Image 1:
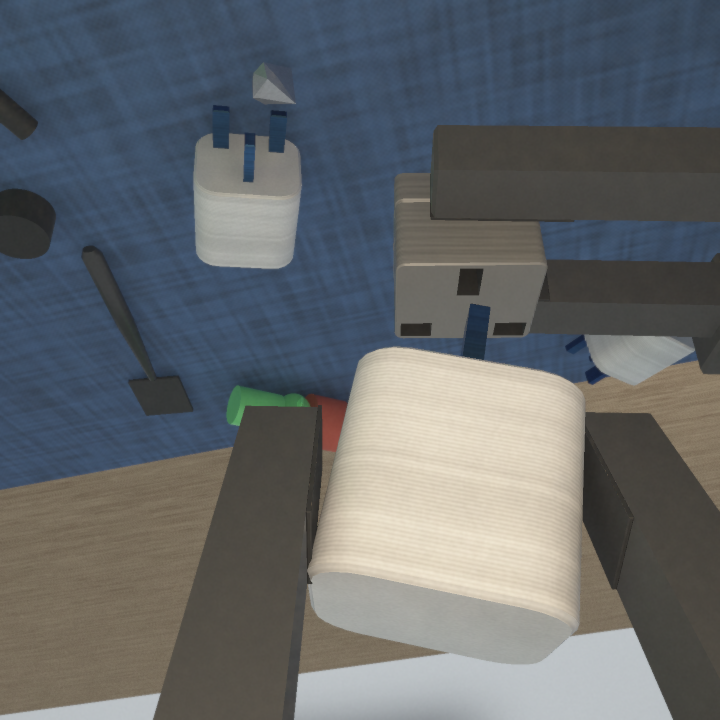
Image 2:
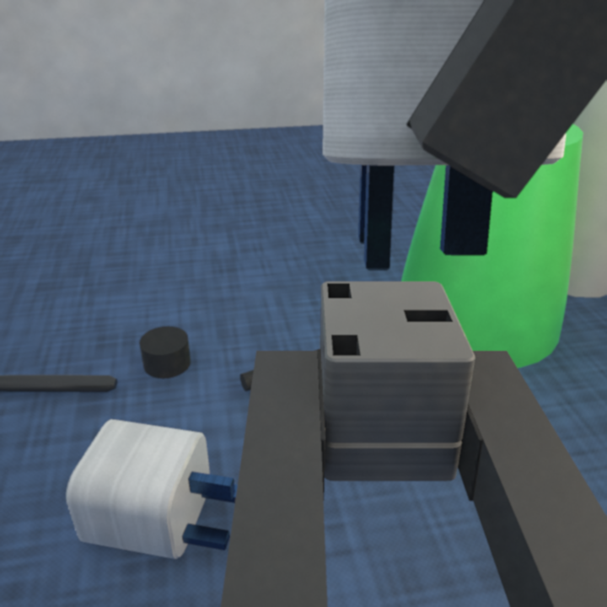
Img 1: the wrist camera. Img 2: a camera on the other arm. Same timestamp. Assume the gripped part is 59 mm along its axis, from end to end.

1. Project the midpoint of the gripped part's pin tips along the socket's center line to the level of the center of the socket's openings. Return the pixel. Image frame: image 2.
[416, 315]
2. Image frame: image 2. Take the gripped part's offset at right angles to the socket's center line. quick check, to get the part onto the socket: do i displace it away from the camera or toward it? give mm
toward the camera, 1.3 mm
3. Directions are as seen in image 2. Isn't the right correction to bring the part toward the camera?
Yes
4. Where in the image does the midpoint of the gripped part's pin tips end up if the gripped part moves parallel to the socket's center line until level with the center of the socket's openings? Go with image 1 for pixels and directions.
[467, 288]
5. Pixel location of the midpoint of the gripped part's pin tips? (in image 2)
[422, 253]
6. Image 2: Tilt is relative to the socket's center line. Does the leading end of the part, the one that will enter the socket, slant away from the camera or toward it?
toward
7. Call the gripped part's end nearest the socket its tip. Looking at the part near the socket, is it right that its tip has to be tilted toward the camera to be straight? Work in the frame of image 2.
No
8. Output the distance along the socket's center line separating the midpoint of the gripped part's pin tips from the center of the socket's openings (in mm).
13.2
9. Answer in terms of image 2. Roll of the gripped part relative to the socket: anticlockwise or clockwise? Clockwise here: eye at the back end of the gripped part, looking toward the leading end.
clockwise
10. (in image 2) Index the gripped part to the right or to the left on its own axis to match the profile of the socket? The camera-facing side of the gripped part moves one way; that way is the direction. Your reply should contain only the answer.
right
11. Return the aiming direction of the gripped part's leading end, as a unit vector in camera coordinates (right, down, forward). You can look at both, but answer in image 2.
[0.00, 0.96, 0.30]
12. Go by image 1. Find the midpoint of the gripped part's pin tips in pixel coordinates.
[472, 337]
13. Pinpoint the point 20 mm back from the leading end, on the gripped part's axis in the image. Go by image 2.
[429, 143]
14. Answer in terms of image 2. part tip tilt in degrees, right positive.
1.9
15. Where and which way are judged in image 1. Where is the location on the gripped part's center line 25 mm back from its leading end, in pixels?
[457, 442]
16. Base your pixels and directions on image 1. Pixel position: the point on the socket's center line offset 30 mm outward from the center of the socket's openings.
[477, 420]
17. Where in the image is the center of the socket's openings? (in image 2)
[389, 315]
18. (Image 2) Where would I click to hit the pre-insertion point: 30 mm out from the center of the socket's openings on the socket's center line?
[401, 165]
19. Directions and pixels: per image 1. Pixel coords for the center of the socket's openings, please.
[466, 304]
